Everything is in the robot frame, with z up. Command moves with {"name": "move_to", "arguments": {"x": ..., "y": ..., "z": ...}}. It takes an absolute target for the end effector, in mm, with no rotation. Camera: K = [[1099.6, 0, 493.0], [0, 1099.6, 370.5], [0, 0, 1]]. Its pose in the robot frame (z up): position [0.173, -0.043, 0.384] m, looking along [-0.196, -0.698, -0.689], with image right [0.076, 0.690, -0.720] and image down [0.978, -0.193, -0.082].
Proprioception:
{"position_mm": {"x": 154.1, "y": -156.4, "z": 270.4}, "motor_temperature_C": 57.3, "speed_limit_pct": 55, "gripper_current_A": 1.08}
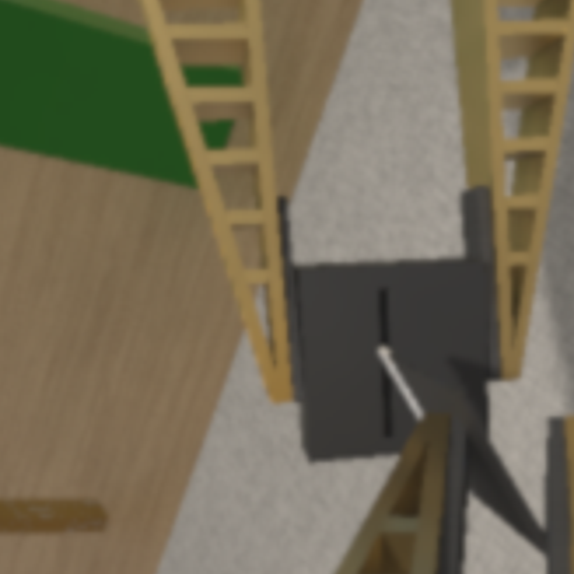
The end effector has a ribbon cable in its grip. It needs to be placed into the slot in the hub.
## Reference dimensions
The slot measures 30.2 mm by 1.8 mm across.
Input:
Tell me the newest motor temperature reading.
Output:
57.3 C
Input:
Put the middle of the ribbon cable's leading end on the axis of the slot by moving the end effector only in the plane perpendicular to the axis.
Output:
{"name": "move_to", "arguments": {"x": 149.3, "y": -155.1, "z": 271.9}}
